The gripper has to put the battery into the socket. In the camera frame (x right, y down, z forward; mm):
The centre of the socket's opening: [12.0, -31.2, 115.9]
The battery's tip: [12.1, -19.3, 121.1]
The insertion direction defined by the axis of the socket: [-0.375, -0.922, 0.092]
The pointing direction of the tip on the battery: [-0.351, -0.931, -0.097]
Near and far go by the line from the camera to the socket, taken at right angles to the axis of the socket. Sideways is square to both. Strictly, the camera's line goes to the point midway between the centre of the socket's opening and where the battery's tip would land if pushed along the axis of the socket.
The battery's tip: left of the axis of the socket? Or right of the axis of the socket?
left

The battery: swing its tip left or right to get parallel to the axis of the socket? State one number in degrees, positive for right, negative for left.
-3

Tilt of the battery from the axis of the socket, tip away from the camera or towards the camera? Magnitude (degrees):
10 deg towards

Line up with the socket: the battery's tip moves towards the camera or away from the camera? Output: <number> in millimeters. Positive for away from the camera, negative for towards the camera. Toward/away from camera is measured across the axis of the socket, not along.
-5.3
